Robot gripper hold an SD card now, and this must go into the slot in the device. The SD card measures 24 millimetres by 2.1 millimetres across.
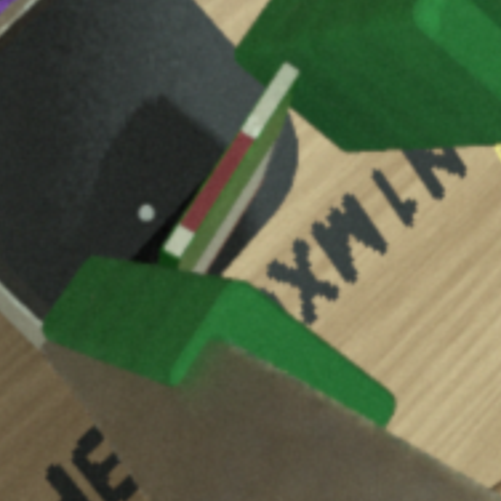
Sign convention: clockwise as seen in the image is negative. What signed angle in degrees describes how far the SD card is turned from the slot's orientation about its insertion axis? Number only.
8

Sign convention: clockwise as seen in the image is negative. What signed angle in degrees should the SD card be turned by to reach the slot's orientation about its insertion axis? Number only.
-8

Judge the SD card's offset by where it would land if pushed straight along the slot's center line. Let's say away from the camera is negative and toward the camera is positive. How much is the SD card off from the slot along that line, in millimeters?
+3 mm

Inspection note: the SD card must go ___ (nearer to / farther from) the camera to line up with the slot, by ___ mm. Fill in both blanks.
Farther from, 3 mm

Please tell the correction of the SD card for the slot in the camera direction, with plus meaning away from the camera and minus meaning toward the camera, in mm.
+3 mm

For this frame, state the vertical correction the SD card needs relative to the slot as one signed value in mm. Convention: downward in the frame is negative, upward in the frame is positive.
+2 mm

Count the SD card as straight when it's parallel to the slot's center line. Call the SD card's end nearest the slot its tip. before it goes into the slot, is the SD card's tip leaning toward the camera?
no

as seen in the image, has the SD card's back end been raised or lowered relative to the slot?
it's been raised.

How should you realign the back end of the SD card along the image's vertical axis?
Tilt it down
